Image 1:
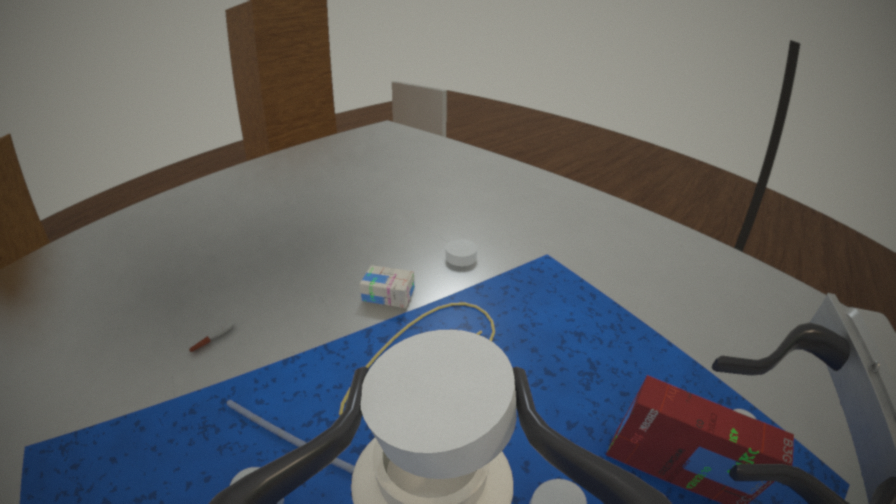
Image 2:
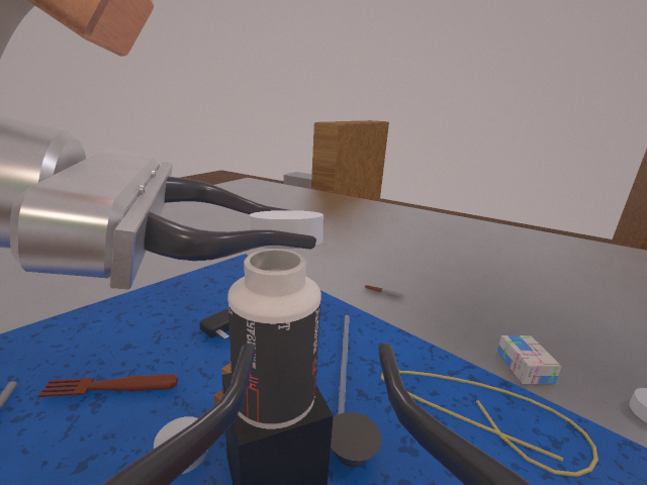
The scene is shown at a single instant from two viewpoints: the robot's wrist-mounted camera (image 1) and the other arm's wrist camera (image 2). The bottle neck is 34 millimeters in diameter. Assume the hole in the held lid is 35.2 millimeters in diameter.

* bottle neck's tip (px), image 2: (275, 260)
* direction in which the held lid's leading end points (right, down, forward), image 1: [0.18, 0.82, 0.54]
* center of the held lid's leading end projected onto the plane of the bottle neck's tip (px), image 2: (286, 262)
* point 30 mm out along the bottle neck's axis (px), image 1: (428, 394)
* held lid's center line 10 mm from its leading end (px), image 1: (438, 394)
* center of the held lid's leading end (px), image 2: (287, 241)
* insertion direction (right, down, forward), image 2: [-0.05, 0.93, 0.36]
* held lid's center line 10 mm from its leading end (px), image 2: (286, 222)
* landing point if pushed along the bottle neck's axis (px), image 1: (444, 438)
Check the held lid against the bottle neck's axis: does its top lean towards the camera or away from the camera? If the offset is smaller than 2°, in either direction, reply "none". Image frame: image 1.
none
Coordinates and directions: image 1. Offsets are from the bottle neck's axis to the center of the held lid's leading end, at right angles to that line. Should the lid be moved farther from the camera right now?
No
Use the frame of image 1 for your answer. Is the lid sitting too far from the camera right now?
Yes
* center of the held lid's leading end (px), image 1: (445, 416)
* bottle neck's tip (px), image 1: (431, 454)
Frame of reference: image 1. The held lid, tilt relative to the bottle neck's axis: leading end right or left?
right
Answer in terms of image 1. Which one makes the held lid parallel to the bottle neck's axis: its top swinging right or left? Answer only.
right
